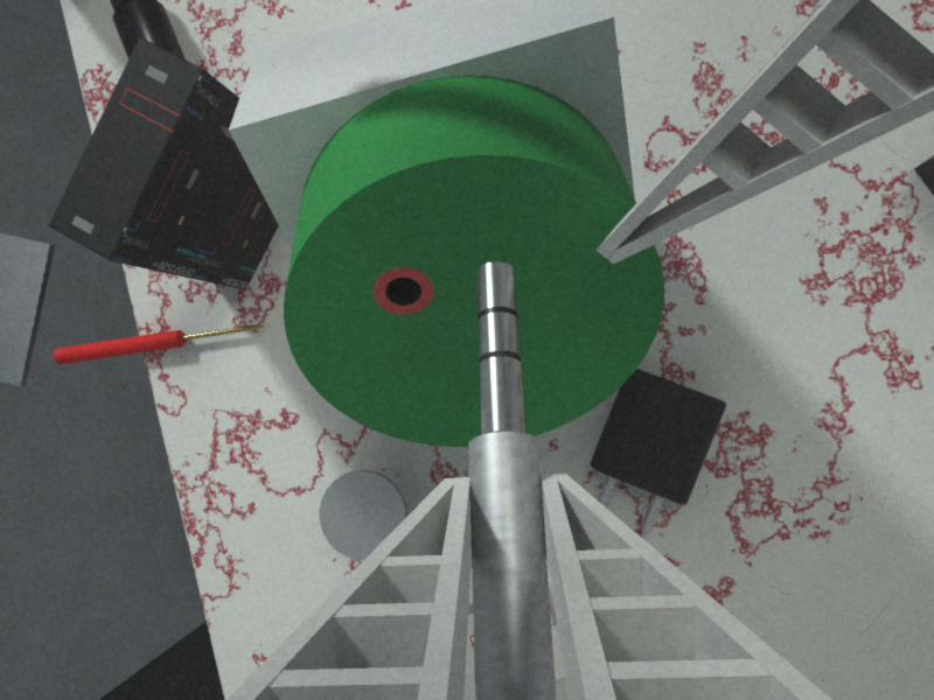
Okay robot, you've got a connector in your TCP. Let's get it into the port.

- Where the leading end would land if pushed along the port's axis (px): (487, 219)
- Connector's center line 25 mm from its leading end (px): (502, 411)
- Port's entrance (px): (403, 291)
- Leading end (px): (495, 267)
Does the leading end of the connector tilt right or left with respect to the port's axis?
Right
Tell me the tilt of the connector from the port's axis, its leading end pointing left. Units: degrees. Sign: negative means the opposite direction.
-3.2
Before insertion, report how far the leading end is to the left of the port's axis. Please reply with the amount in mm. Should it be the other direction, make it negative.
-16
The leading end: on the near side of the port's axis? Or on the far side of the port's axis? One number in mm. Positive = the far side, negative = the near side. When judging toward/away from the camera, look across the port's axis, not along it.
-15
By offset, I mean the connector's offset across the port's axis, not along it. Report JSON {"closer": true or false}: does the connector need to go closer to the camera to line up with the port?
{"closer": false}
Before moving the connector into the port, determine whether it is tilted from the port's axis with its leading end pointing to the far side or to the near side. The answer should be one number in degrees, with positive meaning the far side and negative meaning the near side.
-20.7
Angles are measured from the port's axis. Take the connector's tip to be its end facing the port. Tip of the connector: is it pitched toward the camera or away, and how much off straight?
Toward, 20.7°
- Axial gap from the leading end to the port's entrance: 14 mm
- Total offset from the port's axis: 22 mm
